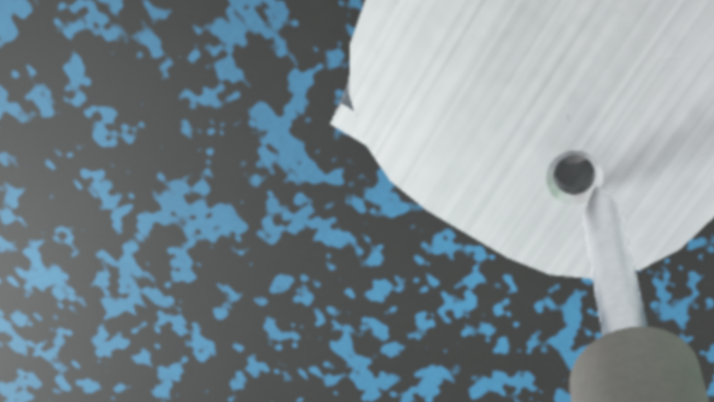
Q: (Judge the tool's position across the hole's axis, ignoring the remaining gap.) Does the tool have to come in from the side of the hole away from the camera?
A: Yes

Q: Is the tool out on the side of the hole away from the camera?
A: Yes

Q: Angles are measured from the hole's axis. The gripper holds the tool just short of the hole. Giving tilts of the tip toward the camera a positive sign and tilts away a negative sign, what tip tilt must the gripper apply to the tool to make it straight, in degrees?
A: -7°

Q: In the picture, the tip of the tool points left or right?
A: left

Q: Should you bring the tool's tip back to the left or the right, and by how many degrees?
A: The right, 3°

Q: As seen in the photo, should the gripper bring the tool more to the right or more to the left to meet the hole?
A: It should bring it more to the left.

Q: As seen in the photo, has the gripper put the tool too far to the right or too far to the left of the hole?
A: It has put it too far to the right.

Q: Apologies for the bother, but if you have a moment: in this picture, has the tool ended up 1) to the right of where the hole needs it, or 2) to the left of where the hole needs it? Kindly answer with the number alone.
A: 1
